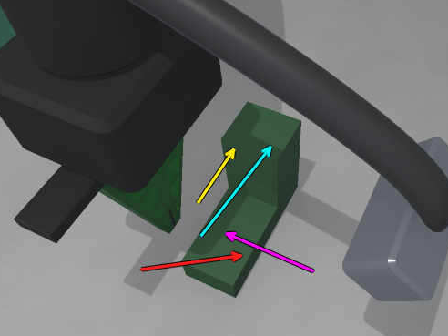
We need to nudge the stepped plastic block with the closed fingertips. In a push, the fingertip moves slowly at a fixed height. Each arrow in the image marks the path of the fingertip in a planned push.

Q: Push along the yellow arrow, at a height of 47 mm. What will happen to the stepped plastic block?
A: It slides, and turns clockwise by about 15° (seen from above).
